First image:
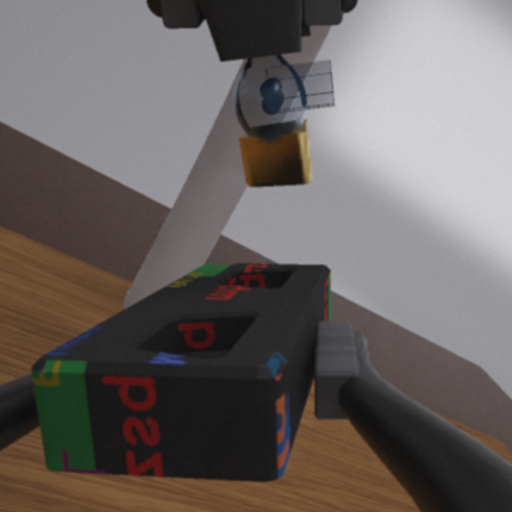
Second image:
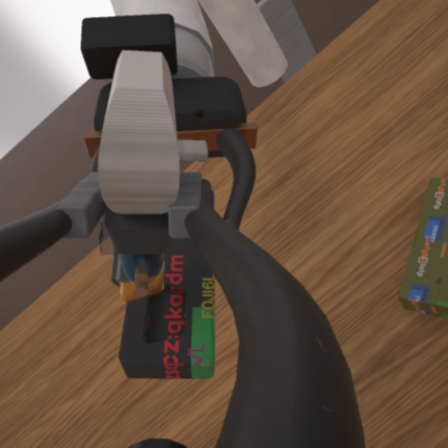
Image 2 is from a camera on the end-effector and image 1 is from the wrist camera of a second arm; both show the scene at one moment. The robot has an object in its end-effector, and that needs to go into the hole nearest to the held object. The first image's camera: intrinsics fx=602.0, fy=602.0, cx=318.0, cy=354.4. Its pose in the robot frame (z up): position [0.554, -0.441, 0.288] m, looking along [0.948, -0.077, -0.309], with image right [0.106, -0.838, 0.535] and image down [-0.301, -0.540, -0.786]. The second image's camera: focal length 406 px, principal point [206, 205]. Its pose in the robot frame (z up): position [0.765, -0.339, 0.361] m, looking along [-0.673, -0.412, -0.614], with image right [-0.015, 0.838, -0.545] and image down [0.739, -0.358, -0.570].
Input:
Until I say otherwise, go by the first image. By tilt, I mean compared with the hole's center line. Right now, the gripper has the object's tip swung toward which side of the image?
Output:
Right

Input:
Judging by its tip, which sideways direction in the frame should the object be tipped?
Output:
Left

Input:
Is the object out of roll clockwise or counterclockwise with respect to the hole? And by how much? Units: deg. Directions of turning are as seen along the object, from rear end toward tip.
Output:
counterclockwise, 6°

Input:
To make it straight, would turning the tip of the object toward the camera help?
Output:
Yes

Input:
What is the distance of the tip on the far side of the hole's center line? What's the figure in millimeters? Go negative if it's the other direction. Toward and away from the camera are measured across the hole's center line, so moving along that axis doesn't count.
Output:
-3.0

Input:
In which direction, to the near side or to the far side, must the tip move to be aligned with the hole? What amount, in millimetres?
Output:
far side, 3.0 mm
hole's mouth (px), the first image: [257, 276]
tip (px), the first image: [280, 176]
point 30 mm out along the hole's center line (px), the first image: [253, 139]
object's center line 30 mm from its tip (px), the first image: [259, 19]
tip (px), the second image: [143, 273]
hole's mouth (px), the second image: [166, 309]
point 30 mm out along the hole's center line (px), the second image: [158, 265]
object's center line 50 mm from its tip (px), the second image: [141, 145]
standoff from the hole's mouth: 22.3 mm
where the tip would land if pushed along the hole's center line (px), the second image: [150, 305]
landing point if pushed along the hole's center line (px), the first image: [282, 278]

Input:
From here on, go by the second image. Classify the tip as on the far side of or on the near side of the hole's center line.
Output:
far side

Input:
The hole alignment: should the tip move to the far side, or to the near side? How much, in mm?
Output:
near side, 3.4 mm
